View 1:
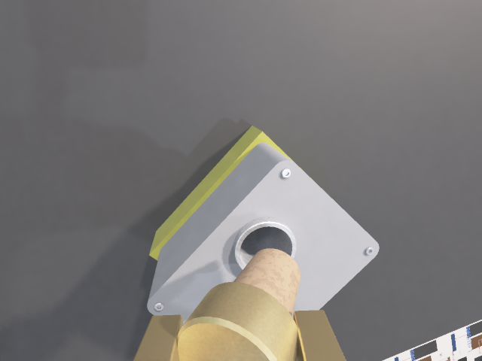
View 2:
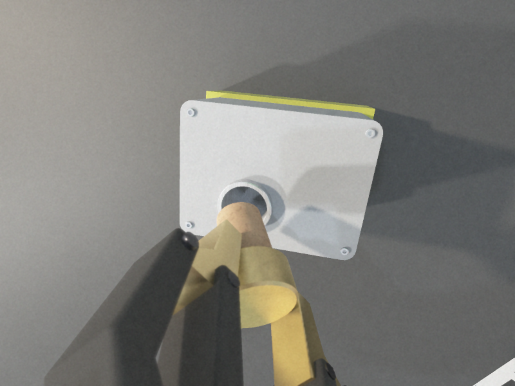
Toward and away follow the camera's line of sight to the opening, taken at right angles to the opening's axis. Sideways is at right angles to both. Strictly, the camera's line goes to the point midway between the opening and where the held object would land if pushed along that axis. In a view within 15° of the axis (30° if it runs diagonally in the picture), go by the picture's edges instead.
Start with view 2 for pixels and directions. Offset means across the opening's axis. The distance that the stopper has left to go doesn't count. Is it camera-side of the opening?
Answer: Yes.
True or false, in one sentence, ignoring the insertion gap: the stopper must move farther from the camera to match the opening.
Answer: True, it must move farther from the camera.
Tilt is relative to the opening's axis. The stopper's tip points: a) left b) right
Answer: a
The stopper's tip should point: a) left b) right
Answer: b
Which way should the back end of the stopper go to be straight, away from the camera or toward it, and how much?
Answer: Toward the camera, 12 degrees.
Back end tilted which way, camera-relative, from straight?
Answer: Away from the camera.
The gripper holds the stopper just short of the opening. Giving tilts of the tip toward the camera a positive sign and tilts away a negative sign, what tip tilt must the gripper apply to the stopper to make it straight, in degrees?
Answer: -12°
